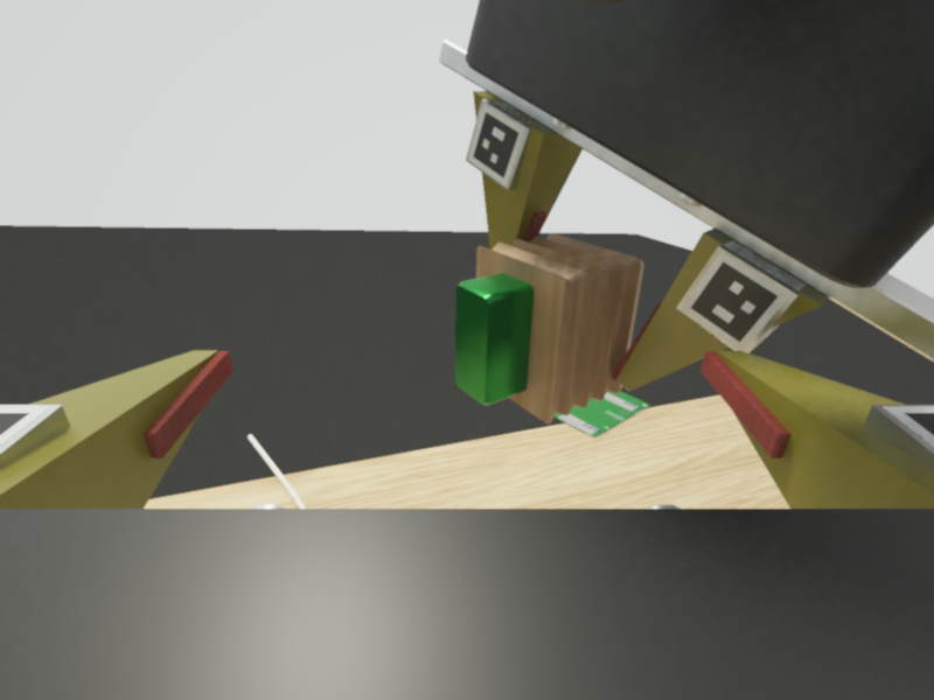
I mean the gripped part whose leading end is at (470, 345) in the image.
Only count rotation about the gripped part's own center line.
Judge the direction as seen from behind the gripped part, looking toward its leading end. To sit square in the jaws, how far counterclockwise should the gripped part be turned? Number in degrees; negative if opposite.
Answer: +22
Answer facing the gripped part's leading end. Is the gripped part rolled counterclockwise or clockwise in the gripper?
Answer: Counterclockwise
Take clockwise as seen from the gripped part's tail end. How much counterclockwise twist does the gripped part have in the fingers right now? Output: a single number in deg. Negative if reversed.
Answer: -22
